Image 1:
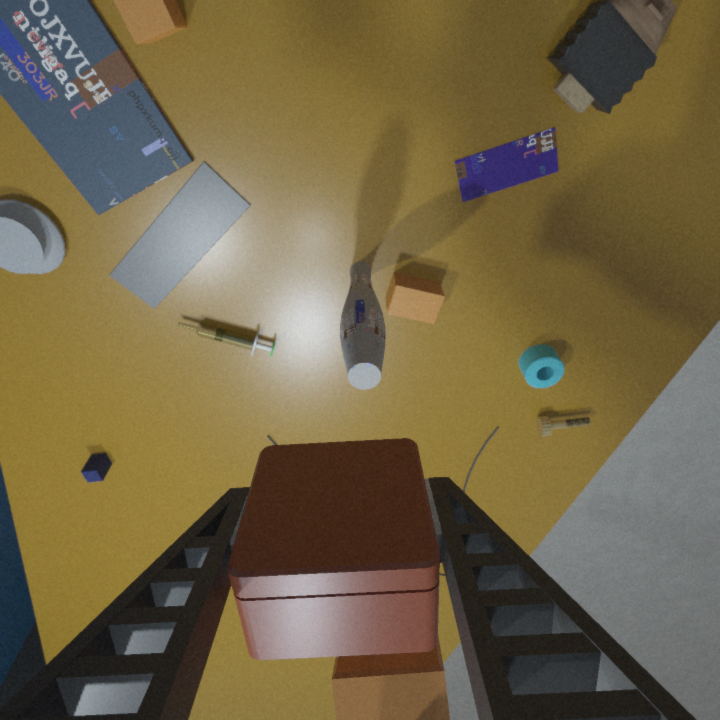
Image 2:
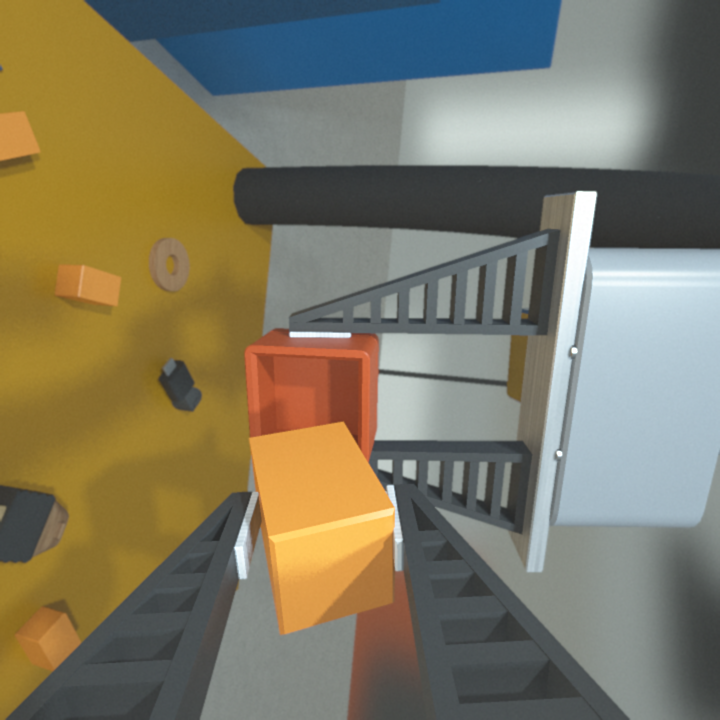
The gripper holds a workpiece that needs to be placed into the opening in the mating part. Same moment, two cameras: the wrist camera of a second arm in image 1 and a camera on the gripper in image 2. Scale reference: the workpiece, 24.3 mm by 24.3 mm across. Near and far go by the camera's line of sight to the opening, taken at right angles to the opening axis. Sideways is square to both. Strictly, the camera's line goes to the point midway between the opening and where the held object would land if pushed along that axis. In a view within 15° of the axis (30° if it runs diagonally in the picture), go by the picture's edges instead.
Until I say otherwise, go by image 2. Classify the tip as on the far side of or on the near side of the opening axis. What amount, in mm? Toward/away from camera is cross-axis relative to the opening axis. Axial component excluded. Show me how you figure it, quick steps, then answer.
Image 2: tip at [300, 468], opening at [307, 408]
Image 1: tip at [387, 637], opening at [344, 574]
Let g be the gap along the axis, d the offset away from image 2's camera, and s the offset to the right in image 2
s ≈ 6.9 mm
In image 2 it looks 14.1 mm out along the axis: 0.45 g + 0.89 d - 0.05 s = 14.1
In image 1 it looks 14.9 mm out along the axis: 0.64 g - 0.31 d + 0.7 s = 14.9
Solving: g = 19.0 mm, d = 6.6 mm
Answer: Far side, 6.6 mm
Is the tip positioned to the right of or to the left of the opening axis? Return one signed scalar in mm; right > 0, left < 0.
6.9
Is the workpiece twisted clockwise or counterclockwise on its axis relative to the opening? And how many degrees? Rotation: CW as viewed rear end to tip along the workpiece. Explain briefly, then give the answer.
Across its tip, its midline runs from [257, 476] to [340, 460]
Matched to the opening, that would run from [257, 475] to [341, 461]
So it's rolled about 2° counterclockwise
Answer: Counterclockwise, 2°
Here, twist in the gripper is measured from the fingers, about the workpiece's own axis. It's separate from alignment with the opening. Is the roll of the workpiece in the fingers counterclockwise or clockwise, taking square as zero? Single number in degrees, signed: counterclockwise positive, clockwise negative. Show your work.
Across its tip, its midline runs from [257, 476] to [340, 460]
Square in the fingers, that would run from [257, 477] to [340, 459]
So it's rolled about 1° clockwise
Answer: -1
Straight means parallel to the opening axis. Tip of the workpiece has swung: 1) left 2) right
1
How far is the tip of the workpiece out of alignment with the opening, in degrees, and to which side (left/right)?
25 degrees, left
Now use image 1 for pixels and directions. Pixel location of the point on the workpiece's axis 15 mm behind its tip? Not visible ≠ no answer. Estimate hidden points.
[394, 700]
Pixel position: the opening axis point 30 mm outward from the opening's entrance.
[352, 656]
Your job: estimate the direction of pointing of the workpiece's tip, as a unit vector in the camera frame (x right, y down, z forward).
[-0.12, -0.99, 0.00]
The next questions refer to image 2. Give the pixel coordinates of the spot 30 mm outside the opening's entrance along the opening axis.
[275, 456]
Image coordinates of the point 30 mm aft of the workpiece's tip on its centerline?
[327, 545]
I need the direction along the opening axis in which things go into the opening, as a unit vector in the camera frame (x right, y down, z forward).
[0.15, -0.29, 0.95]
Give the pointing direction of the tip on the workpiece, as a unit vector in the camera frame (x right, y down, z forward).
[-0.30, -0.34, 0.89]
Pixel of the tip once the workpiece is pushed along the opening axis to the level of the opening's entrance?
[316, 437]
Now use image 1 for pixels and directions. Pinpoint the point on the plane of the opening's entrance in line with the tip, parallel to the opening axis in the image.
[385, 583]
